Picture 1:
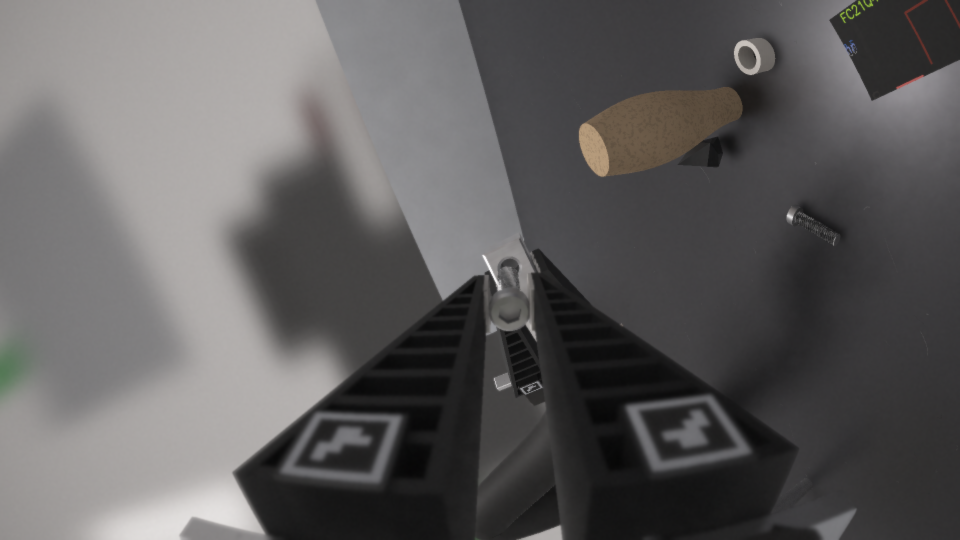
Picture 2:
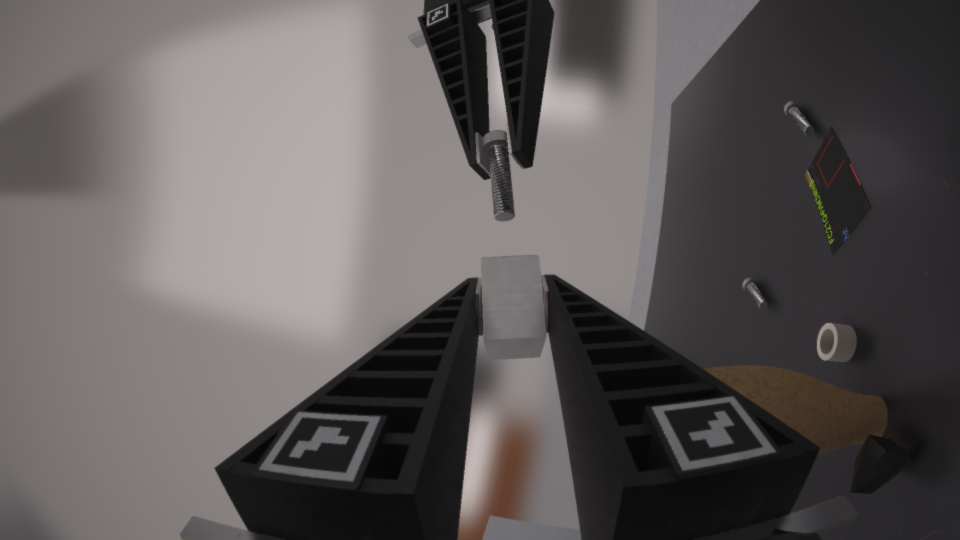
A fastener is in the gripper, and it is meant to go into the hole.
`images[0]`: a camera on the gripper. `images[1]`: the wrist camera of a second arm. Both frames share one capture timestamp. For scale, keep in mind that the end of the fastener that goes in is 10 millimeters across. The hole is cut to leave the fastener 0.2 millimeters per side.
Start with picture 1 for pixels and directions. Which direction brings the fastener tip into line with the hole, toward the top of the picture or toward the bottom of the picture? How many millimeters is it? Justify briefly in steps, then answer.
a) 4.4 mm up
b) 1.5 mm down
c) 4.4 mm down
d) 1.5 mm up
Leading end at [507, 275], hole at [509, 268]
Gap along the axis ≈ 29.8 mm
Pushed straight in, it lands at [509, 265]
Its miss has a component of 2.8 px toward the top of the picture
Scale that way ≈ 1.83 px/mm
Offset = 2.8 / 1.83 = 1.5 mm
So: b
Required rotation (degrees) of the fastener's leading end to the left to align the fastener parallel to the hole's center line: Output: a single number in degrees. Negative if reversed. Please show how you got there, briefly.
Leading end at [507, 275]
30 mm back along its center line: [509, 298]
If it were straight, that would be at [506, 289]
The difference has a component of 2.7 px to the right
At about 2.49 px/mm, that's 2.7 / 2.49 = 1.1 mm
Its tail end leans asin(1.1 / 30) = 2° that way, so its leading end points to the left
So: -2
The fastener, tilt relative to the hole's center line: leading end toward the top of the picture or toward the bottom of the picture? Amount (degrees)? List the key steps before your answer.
Leading end at [507, 275]
30 mm back along its center line: [509, 298]
If it were straight, that would be at [506, 289]
The difference has a component of 9.2 px toward the bottom of the picture
At about 2.43 px/mm, that's 9.2 / 2.43 = 3.8 mm
Its tail end leans asin(3.8 / 30) = 7° that way, so its leading end points toward the top of the picture
So: 7° up
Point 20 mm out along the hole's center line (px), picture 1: [509, 275]
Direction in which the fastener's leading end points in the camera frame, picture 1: [0.03, -0.30, 0.95]
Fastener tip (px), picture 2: [504, 217]
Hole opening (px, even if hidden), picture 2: [507, 274]
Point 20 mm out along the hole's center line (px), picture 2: [504, 234]
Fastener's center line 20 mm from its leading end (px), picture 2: [501, 179]
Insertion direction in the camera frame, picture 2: [0.04, 0.91, -0.42]
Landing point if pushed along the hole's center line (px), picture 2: [508, 276]
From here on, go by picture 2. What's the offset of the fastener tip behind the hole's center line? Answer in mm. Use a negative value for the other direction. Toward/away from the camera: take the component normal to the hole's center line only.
+1.6
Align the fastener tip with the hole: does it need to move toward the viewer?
Yes
